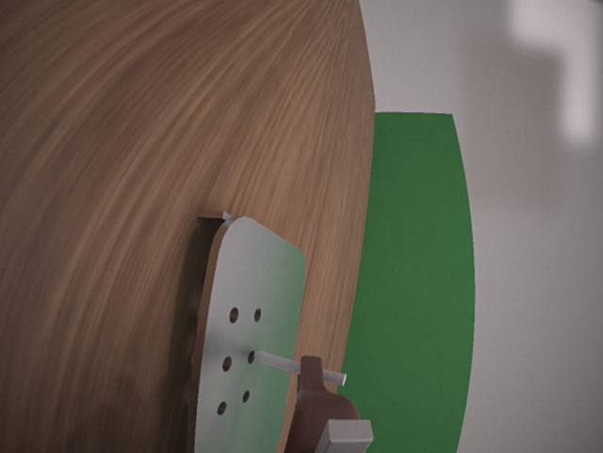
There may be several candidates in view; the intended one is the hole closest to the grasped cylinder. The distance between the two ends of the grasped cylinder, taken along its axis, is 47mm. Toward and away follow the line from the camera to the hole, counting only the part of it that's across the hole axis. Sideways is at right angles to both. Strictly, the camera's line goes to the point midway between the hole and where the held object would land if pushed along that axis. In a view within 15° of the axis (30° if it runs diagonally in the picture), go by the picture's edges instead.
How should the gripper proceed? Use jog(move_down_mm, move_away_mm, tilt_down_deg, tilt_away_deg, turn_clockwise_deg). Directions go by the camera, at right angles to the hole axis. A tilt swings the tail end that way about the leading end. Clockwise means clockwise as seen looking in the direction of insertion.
jog(1.9, -2.0, -3, -1, 0)
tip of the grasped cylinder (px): [255, 354]
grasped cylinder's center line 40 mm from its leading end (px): [330, 376]
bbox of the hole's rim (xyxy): [247, 350, 254, 364]
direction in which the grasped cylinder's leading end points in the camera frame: [-0.93, -0.11, 0.36]
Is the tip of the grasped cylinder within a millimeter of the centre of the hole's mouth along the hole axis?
yes
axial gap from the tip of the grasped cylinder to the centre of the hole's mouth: 0.7 mm
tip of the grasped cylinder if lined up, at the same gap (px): [252, 357]
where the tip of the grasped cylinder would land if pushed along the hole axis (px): [254, 354]
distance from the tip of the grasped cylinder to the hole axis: 2.7 mm
